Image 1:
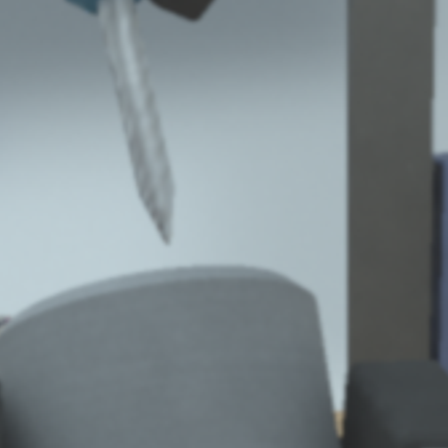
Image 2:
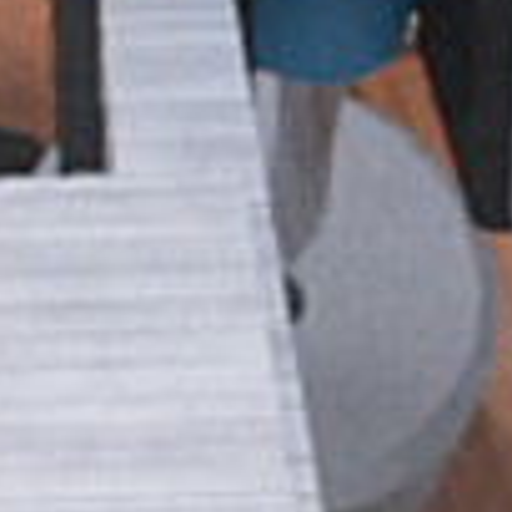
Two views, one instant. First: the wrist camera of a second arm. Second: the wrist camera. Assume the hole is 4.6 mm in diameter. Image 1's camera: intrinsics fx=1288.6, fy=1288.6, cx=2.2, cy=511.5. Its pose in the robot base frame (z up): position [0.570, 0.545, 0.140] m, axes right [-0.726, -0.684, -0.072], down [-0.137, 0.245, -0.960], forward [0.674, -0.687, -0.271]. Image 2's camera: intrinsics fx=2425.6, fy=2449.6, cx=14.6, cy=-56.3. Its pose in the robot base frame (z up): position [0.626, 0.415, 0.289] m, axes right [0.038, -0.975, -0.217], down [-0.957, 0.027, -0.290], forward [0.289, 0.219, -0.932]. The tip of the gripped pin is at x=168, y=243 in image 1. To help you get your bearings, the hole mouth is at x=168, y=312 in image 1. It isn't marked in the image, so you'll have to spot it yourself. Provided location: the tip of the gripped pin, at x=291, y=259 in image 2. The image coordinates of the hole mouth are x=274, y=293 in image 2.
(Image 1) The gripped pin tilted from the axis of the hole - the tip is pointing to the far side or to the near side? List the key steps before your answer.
Tip at x=168, y=243
20 mm back along its center line: x=128, y=63
If it were straight, that would be at x=142, y=67
The difference has a component of 6.8 px to the near side
At about 4.31 px/mm, that's 6.8 / 4.31 = 1.6 mm
Its tail end leans asin(1.6 / 20) = 5° that way, so its tip points to the far side
=> Far side

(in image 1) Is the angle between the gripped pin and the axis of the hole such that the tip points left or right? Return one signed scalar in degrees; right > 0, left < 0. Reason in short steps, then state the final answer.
Tip at x=168, y=243
20 mm back along its center line: x=128, y=63
If it were straight, that would be at x=142, y=67
The difference has a component of 13.4 px left
At about 9.43 px/mm, that's 13.4 / 9.43 = 1.4 mm
Its tail end leans asin(1.4 / 20) = 4° that way, so its tip points right
=> 4

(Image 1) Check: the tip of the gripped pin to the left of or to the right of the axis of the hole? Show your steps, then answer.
Tip at x=168, y=243, hole at x=168, y=312
Gap along the axis ≈ 7.2 mm
Pushed straight in, it lands at x=177, y=309
Its miss has a component of 9.7 px right
Scale that way ≈ 9.61 px/mm
Offset = 9.7 / 9.61 = 1.0 mm
=> Right

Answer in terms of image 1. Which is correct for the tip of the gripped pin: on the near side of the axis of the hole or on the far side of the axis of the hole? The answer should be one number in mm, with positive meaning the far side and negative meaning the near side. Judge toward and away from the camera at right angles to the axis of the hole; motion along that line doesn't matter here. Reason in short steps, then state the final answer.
Image 1: tip at x=168, y=243, hole at x=168, y=312
Image 2: tip at x=291, y=259, hole at x=274, y=293
Let g be the gap along the axis, d the offset away from image 1's camera, and s the offset to the right in image 1
s ≈ 1.0 mm
In image 1 it looks 7.1 mm out along the axis: 0.96 g - 0.27 d = 7.1
In image 2 it looks 2.5 mm out along the axis: 0.48 g + 0.69 d - 0.54 s = 2.5
Solving: g = 7.2 mm, d = -0.6 mm
=> -0.6

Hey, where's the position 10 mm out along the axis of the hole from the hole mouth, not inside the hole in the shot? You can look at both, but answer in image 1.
x=155, y=222

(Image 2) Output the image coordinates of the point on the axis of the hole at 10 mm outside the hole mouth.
x=297, y=222

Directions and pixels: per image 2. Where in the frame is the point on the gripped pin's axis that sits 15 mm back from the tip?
x=304, y=139

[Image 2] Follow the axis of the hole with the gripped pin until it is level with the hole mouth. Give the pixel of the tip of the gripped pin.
x=275, y=309
